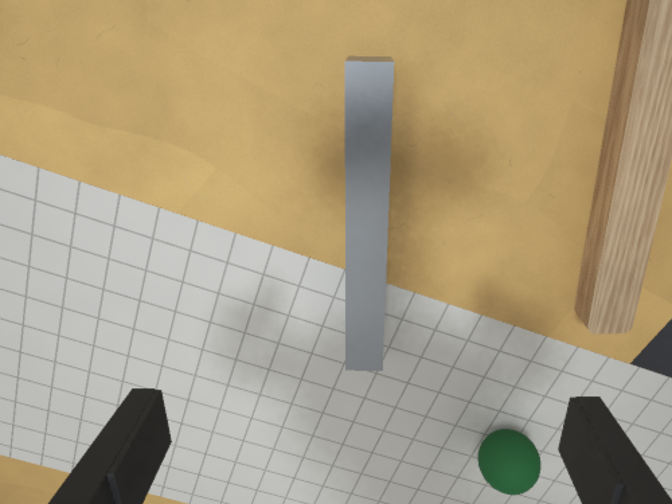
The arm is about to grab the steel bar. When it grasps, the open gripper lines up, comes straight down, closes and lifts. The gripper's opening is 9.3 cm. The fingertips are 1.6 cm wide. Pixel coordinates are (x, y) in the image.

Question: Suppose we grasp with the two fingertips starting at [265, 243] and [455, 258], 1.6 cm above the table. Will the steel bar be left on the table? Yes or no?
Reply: No
